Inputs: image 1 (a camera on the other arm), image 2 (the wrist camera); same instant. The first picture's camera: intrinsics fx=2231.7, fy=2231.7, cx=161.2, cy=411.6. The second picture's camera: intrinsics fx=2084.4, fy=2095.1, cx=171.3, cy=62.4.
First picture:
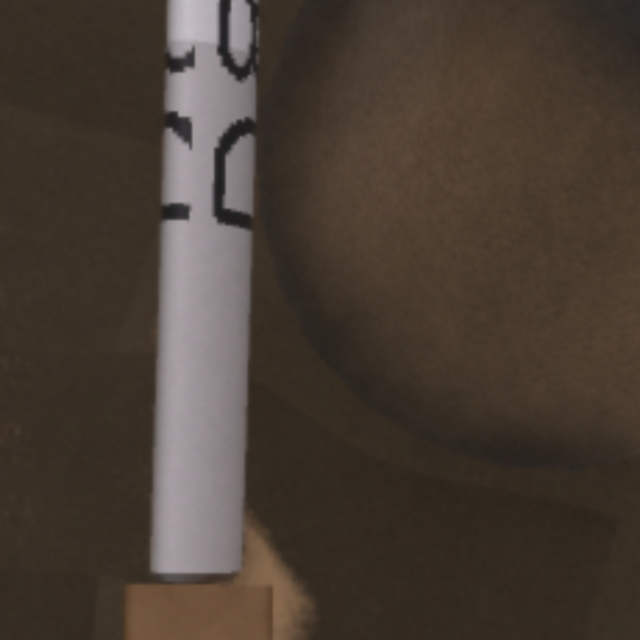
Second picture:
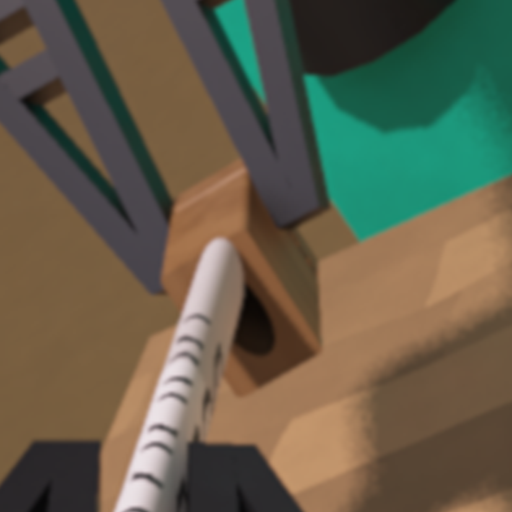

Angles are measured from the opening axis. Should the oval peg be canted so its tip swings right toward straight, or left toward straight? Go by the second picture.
Left
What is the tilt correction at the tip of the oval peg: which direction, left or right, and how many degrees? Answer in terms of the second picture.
Left, 4°
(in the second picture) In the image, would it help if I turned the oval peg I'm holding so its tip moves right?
No
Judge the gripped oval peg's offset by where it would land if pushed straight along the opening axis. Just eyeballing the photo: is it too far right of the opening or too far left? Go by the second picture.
It's too far left.
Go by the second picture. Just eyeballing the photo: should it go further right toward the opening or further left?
It should go further right.
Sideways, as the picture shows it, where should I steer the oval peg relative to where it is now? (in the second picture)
Further right
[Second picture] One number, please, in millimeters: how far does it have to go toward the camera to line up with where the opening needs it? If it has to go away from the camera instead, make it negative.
-3 mm
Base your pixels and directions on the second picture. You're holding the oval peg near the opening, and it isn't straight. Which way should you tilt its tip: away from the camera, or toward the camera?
toward
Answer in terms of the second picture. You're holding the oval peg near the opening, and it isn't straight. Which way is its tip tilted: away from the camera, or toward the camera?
away
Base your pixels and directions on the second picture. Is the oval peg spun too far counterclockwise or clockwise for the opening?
Clockwise
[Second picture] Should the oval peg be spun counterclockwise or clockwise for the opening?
Counterclockwise
